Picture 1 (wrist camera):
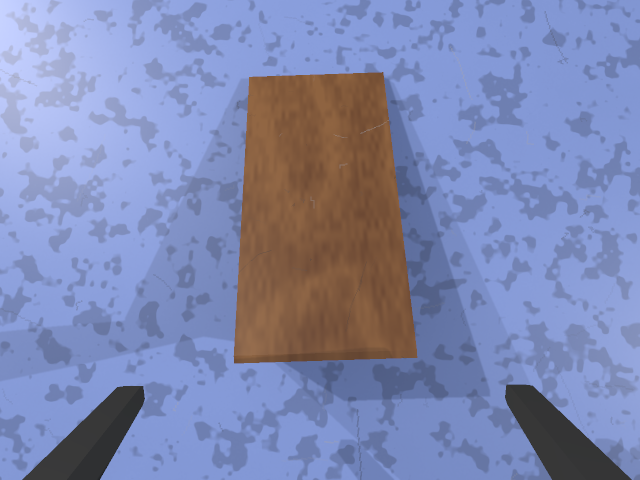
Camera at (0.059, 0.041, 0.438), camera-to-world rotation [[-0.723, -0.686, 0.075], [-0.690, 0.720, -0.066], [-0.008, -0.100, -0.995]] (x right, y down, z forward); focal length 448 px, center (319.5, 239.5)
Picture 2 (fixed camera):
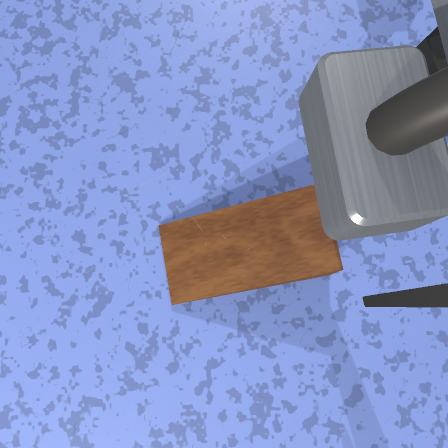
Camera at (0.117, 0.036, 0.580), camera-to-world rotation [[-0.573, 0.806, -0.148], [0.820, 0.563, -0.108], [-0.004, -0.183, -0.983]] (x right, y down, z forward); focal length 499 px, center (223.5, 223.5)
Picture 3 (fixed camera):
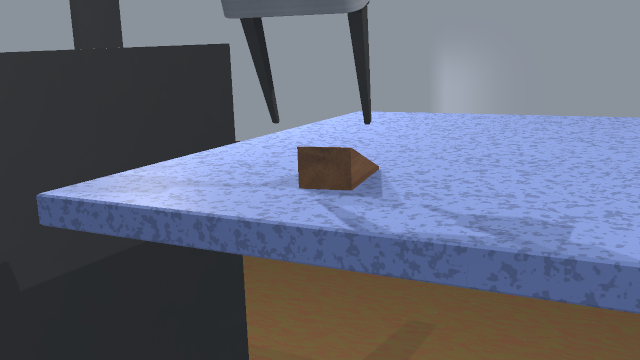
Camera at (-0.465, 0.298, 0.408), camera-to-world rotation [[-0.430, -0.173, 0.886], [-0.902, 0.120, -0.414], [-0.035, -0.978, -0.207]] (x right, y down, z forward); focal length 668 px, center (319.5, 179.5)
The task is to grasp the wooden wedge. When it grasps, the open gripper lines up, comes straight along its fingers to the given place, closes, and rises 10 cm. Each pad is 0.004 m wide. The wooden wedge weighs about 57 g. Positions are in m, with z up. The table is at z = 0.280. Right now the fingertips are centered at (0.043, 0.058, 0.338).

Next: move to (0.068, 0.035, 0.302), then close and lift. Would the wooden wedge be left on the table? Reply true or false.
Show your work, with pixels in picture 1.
Open fingertips: (190, 250) and (446, 248)
Their height above the table: 0.022 m
Way in: clear.
The fingers overlap it by 0.008 m from their tips.
Width at the pads: 0.048 m
Once gripped, the pads press on it head-on.
Weight: about 57 g
Center of mass: (321, 240)
The pads can hold that.
Answer: false

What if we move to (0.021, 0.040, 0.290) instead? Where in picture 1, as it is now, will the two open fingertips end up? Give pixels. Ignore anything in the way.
(290, 364) and (533, 363)

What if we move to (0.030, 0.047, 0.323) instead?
(237, 382) and (549, 381)

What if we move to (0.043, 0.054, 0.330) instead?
(170, 370) and (503, 369)
